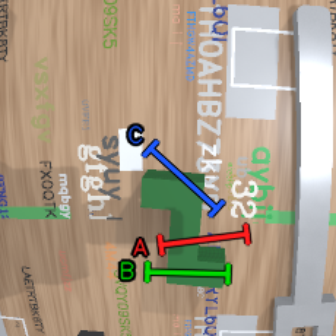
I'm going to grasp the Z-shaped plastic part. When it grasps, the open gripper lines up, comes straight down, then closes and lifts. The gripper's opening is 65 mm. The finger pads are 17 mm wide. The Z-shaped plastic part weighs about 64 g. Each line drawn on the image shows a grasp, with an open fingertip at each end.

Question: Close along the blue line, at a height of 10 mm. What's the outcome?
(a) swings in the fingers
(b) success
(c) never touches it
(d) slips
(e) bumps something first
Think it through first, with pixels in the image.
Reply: Open fingertips: [150, 148] and [216, 208]
Way in: clear.
The fingers overlap it by 18 mm from their tips.
They meet a corner or a slope.
That's too steep for friction to hold.
Answer: d
